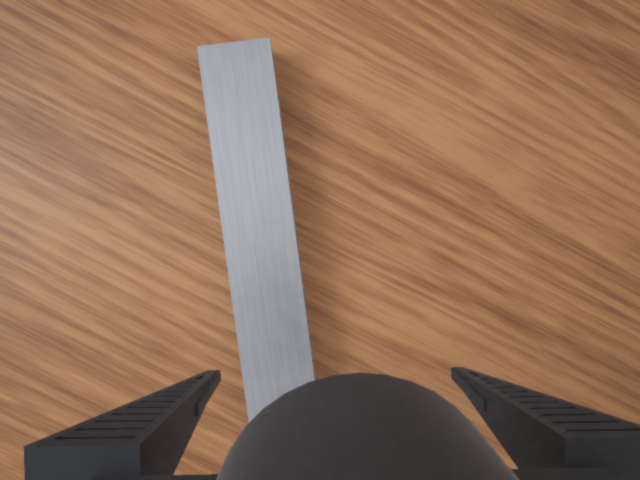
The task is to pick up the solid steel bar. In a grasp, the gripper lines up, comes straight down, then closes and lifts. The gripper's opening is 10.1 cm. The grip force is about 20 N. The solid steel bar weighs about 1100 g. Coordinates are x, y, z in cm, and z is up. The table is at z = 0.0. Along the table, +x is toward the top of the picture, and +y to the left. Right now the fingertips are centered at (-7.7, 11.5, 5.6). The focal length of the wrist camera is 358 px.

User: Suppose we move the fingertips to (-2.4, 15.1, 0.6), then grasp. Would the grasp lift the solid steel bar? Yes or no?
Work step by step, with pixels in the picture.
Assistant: Open fingertips: (179, 248) and (356, 247)
Their height above the table: 0.6 cm
Way in: clear.
The fingers overlap it by 0.9 cm from their tips.
Width at the pads: 3.9 cm
Once gripped, the pads press on it about 5° from head-on.
Weight: about 1100 g
Center of mass: (263, 249), 0.1 cm horizontally from the middle of where it's gripped
The pads can hold that.
Answer: Yes

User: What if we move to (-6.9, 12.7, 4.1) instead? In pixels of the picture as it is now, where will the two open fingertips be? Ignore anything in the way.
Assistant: (203, 346) and (413, 344)

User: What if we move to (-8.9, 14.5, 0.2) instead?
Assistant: (193, 359) and (365, 357)

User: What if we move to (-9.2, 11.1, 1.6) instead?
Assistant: (248, 371) and (430, 369)
